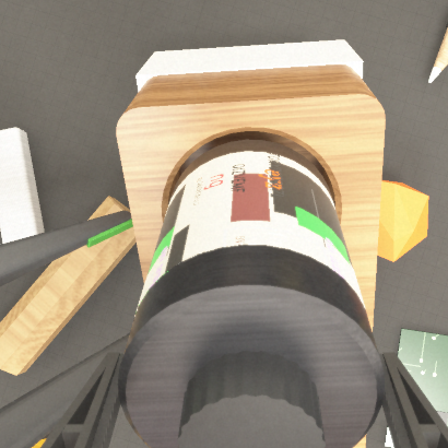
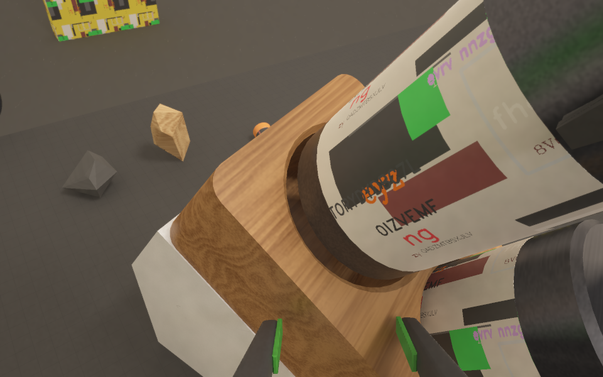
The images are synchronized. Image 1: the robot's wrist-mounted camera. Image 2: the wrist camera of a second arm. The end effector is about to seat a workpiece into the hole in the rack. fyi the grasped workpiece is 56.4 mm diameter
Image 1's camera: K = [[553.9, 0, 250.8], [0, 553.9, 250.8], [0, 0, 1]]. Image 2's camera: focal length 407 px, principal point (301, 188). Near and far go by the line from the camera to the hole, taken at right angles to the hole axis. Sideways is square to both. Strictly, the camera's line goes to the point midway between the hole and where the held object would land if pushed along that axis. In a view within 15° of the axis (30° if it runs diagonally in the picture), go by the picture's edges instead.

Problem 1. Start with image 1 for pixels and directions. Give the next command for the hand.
It's lined up and straight, so push it straight in.
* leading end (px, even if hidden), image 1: (251, 216)
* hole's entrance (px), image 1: (251, 215)
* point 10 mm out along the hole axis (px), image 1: (251, 228)
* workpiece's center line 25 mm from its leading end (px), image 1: (251, 252)
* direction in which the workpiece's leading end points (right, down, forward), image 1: [0.00, -0.50, 0.87]
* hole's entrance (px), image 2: (363, 200)
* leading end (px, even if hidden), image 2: (365, 198)
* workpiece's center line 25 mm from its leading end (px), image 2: (418, 167)
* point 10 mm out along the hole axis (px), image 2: (382, 189)
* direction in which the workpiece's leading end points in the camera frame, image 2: [-0.51, 0.39, 0.77]
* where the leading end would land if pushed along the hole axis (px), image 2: (362, 200)
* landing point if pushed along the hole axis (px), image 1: (251, 214)
